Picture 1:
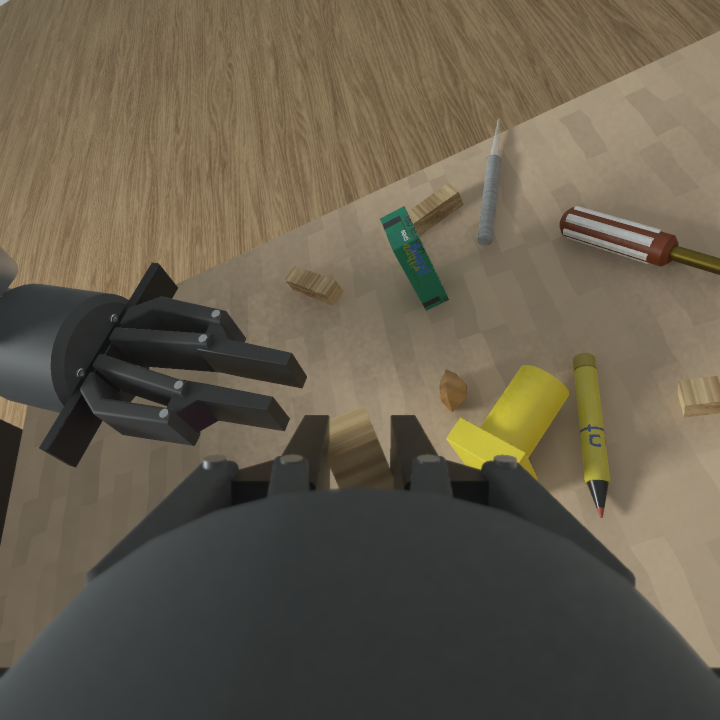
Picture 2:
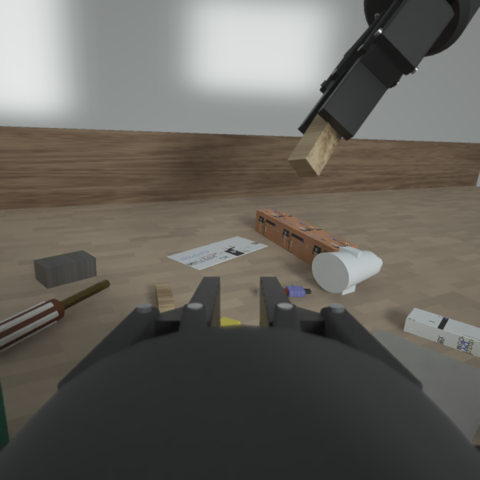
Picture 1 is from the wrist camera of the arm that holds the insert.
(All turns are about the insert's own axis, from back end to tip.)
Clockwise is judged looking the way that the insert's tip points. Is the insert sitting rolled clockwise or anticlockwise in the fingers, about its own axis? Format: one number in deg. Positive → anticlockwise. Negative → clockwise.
22
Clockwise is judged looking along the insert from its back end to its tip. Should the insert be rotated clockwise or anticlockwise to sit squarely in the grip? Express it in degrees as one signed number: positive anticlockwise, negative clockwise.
-22
